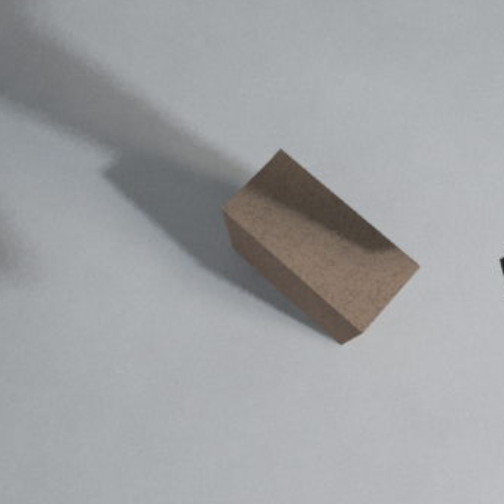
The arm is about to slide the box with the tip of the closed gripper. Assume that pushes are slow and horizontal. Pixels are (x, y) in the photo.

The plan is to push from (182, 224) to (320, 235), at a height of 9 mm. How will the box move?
It slides, and turns clockwise by about 40° (seen from above).

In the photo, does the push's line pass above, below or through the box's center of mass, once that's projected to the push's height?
Above it
